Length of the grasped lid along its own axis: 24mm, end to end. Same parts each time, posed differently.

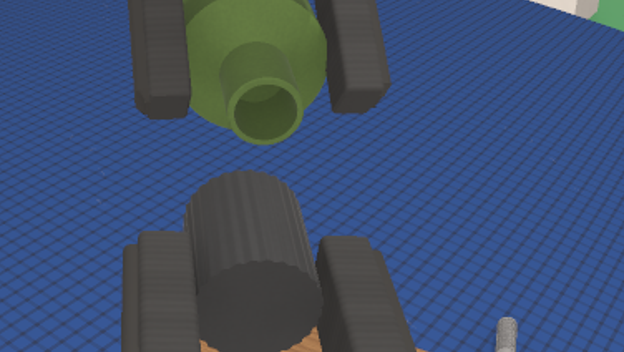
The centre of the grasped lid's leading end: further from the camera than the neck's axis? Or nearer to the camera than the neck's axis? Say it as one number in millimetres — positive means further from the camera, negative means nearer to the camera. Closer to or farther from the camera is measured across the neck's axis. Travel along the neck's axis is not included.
8
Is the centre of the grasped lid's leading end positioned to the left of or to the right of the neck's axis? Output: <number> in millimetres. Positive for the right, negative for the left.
-8
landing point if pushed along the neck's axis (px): (230, 155)
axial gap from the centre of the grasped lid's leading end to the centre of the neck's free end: 21 mm

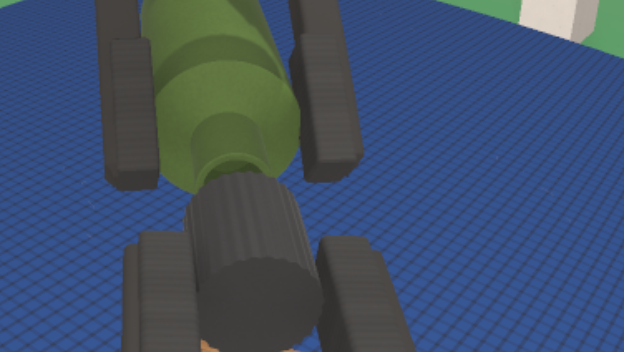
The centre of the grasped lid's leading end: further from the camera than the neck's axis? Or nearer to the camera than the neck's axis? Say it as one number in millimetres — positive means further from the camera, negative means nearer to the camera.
-1
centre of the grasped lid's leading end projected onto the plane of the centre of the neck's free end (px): (234, 185)
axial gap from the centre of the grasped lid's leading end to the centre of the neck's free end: 12 mm

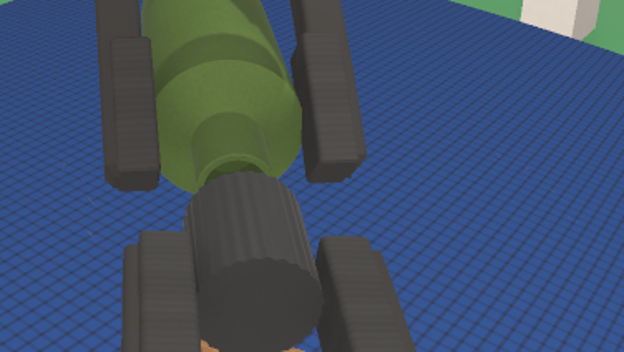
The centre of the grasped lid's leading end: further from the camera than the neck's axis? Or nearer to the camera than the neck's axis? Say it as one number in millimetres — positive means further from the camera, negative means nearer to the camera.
0
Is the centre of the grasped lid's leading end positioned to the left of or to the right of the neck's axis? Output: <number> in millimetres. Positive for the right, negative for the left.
0
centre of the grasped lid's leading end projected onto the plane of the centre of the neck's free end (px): (236, 188)
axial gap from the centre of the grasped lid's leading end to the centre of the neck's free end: 10 mm

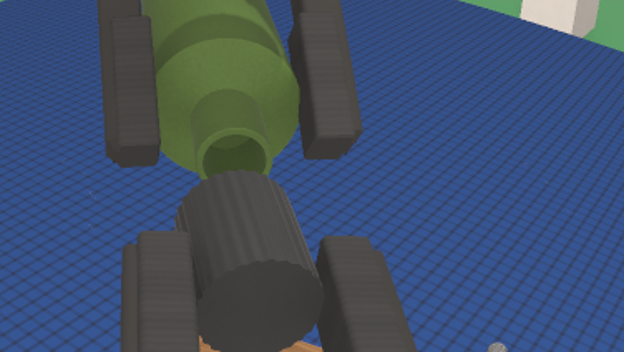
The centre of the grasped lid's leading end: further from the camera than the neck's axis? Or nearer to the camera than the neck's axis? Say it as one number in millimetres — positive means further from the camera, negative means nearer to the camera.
1
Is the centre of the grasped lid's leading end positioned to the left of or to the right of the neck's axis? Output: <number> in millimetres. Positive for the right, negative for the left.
-2
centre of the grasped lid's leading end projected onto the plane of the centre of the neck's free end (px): (224, 170)
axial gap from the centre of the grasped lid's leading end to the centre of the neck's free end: 16 mm

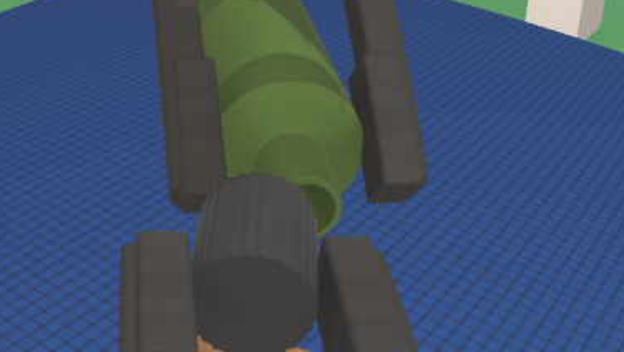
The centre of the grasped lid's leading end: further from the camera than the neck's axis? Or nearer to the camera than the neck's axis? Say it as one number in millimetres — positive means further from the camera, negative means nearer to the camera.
-5
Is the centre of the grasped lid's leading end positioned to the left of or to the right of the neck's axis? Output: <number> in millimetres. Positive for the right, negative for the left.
-9
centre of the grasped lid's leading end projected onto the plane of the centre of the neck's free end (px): (253, 199)
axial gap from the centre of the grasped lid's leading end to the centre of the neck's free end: 7 mm
